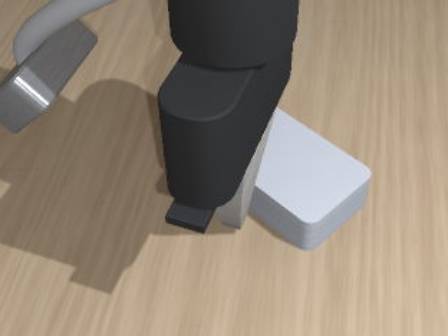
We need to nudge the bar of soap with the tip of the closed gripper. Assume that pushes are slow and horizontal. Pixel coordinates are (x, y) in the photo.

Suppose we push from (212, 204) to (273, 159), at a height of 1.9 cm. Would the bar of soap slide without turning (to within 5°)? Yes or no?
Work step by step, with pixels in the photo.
In the photo, it goes mostly right.
The center of mass is at (285, 172). Projected to the push's height, it's at (286, 166).
The push's line passes above the center of mass.
Pushing right, above the center of mass, turns it clockwise.
Answer: No
